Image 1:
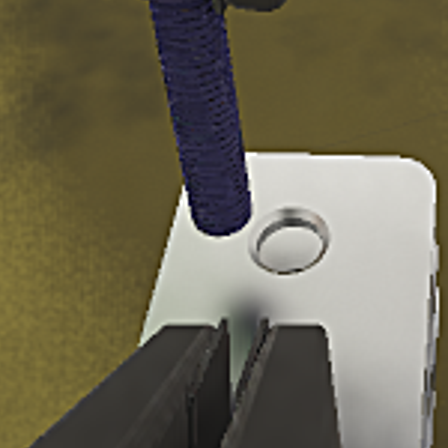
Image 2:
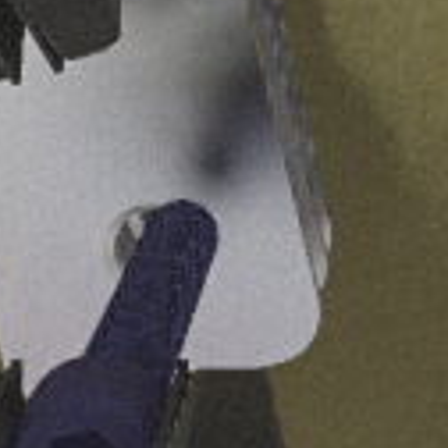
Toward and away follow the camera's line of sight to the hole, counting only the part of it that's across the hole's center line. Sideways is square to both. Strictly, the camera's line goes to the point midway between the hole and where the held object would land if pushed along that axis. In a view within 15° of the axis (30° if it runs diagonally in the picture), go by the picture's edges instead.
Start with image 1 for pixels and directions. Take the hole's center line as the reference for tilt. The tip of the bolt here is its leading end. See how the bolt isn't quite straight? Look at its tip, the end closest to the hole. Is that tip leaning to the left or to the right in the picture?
Left
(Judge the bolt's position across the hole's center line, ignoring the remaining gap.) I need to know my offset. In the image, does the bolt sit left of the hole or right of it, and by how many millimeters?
Left of it, 7.9 mm
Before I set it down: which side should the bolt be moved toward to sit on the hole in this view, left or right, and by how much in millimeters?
Right, 7.9 millimeters
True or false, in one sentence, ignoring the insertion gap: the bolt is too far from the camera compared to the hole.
False, it is not too far from the camera.
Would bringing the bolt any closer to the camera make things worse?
Yes
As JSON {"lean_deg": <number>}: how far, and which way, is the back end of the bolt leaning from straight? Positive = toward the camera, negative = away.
{"lean_deg": -3}
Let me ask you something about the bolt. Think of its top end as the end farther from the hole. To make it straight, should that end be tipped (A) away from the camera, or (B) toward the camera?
B
